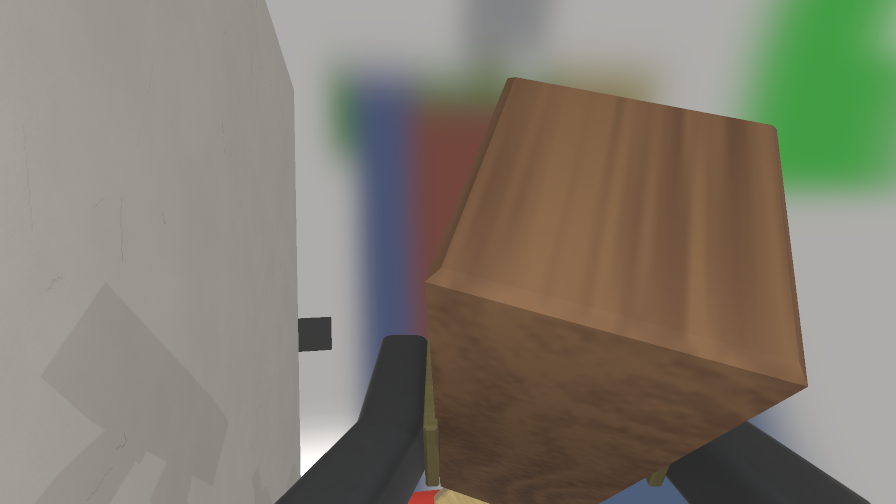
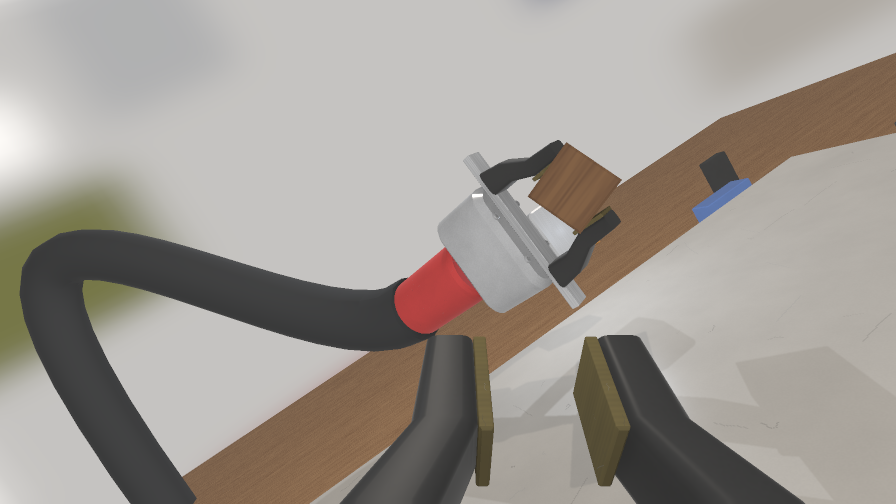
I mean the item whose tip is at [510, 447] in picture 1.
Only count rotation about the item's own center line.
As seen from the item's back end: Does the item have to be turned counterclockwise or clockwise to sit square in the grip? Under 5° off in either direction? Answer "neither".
counterclockwise
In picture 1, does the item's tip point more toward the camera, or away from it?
away
